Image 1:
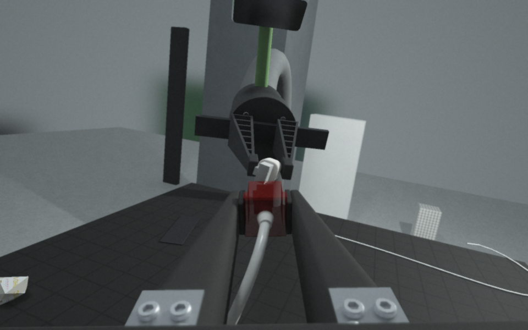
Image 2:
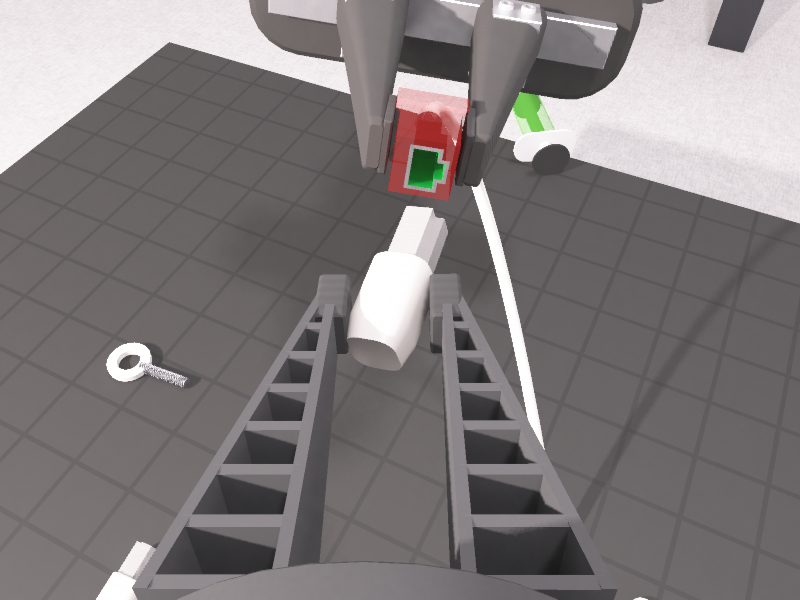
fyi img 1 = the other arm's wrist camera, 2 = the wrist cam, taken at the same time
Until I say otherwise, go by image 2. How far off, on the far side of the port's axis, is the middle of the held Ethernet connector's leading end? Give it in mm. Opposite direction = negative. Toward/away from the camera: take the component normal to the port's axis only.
-2.6

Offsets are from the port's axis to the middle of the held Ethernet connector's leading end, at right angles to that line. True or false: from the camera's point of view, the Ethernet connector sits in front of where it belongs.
True

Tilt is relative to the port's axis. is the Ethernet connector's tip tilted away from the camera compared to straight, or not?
no

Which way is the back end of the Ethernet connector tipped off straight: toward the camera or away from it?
The back end is tipped away from the camera.

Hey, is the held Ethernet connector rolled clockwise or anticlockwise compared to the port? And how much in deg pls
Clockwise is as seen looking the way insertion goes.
Anticlockwise, 18.6 deg

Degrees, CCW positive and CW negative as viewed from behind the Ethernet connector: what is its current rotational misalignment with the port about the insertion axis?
18.6°

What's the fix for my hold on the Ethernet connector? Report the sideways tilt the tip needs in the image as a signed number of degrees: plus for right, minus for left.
-12.1°

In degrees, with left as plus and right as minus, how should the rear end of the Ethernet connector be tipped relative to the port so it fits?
-12.1°
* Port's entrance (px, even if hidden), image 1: [265, 196]
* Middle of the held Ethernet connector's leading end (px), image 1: [261, 173]
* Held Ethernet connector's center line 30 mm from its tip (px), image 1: [270, 169]
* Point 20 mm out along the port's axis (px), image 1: [264, 181]
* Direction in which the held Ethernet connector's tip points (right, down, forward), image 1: [-0.19, 0.08, -0.98]
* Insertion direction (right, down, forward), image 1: [0.00, 0.34, -0.94]
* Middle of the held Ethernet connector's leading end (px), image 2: [424, 222]
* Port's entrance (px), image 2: [423, 169]
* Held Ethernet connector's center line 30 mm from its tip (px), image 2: [384, 326]
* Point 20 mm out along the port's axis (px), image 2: [417, 213]
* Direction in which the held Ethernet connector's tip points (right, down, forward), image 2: [0.31, -0.81, 0.50]
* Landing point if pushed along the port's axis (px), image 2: [431, 161]
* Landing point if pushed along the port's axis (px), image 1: [261, 191]

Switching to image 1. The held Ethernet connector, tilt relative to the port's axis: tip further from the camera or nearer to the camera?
Nearer

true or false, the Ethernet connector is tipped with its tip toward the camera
true
